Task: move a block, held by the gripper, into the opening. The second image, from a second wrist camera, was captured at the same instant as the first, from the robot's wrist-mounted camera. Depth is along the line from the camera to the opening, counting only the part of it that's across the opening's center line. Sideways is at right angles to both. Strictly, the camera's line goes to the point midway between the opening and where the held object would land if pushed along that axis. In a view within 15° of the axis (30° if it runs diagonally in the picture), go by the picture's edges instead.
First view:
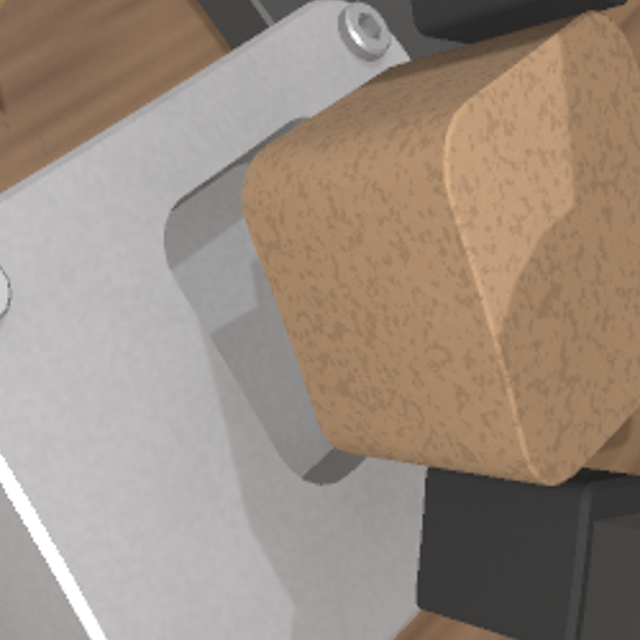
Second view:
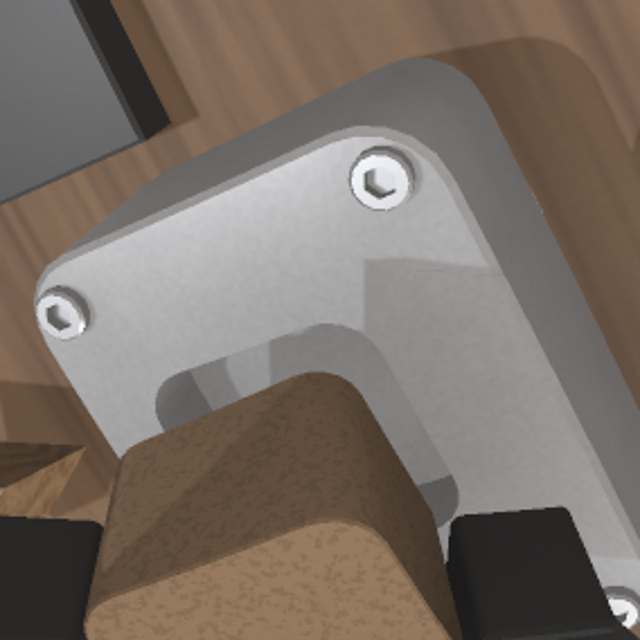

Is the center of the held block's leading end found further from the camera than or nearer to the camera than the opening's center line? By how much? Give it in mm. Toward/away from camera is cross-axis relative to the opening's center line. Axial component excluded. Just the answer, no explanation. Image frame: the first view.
0 mm
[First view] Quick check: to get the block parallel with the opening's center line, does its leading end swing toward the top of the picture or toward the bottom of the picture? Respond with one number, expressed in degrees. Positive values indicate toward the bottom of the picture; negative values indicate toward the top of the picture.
17
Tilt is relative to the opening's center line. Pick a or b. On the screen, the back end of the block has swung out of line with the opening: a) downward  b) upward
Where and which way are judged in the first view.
a
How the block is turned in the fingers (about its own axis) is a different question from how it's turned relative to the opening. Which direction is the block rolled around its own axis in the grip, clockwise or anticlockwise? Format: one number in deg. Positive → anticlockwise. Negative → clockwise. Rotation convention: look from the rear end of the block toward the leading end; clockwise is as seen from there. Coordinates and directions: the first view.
27
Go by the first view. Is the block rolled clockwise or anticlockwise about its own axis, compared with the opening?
clockwise
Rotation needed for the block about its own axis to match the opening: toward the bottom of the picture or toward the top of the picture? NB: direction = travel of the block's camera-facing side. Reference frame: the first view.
down
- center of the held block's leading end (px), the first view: [385, 254]
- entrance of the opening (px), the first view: [323, 290]
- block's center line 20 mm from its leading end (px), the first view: [569, 241]
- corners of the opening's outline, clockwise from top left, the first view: [139, 226], [320, 99], [473, 347], [309, 511]
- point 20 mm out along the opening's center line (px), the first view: [472, 201]
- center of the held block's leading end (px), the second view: [278, 504]
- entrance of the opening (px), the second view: [303, 456]
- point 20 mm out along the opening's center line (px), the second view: [242, 577]
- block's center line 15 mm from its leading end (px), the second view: [281, 607]
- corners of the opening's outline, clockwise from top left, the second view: [136, 387], [356, 307], [476, 518], [259, 575]
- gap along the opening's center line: 9 mm
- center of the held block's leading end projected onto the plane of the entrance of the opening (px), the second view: [303, 455]
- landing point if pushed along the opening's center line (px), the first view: [323, 290]
